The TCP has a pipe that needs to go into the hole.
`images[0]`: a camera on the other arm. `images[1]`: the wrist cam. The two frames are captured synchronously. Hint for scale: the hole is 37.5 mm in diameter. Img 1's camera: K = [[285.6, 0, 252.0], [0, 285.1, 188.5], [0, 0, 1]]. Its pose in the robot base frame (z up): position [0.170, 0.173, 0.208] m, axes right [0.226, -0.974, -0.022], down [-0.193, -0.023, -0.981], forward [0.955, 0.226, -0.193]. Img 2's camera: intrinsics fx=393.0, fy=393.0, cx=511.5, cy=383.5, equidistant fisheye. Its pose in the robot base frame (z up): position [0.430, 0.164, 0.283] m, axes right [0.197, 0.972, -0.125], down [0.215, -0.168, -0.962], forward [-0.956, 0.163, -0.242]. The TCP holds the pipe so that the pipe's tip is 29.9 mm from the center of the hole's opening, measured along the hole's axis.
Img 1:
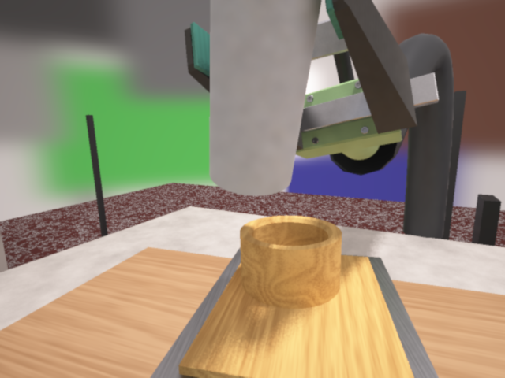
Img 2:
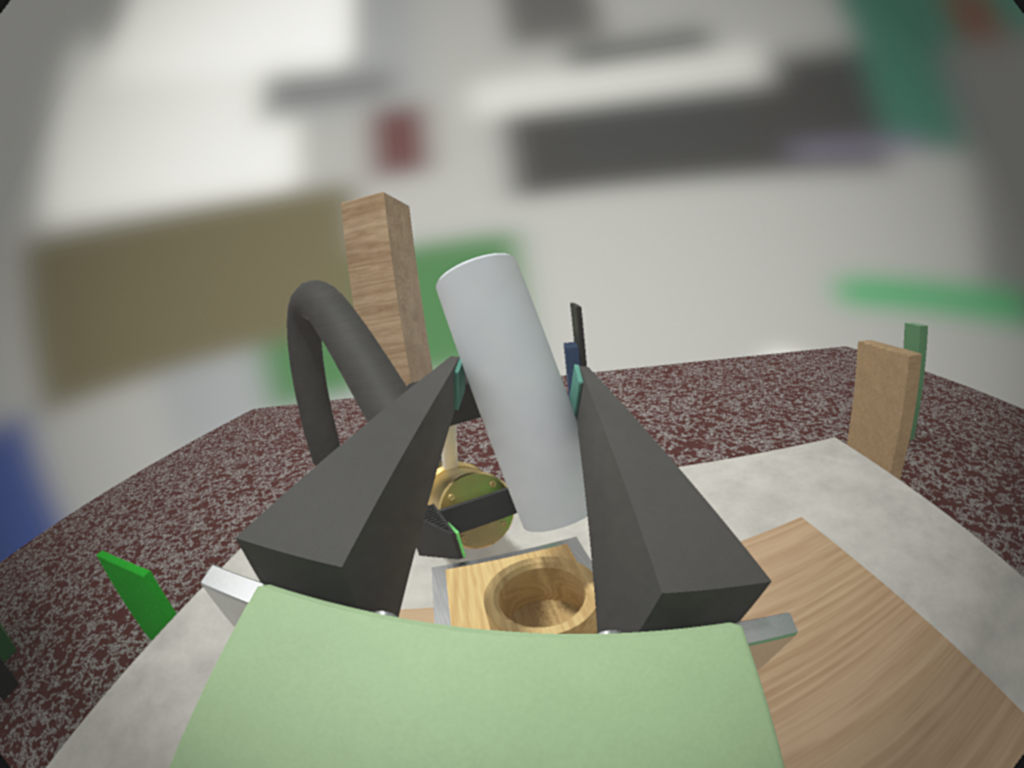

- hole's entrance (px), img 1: (289, 229)
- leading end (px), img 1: (250, 174)
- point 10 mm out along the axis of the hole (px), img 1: (289, 210)
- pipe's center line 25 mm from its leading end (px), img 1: (255, 119)
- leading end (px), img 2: (563, 511)
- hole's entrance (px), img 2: (541, 592)
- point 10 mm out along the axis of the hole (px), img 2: (539, 575)
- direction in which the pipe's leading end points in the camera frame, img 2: [0.34, 0.94, -0.03]
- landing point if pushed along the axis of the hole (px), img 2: (567, 564)
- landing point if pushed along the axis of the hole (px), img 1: (252, 237)
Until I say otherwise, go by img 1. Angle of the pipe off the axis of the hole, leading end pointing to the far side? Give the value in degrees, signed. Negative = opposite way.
19
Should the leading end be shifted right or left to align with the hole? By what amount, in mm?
18 mm right
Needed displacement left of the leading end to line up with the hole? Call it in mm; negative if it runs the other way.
-18
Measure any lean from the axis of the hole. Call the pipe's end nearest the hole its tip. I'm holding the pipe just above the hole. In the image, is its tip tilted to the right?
No
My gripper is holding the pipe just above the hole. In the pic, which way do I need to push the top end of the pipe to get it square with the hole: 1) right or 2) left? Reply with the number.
2
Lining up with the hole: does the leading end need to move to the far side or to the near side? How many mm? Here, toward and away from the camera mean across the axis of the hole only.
11 mm to the far side
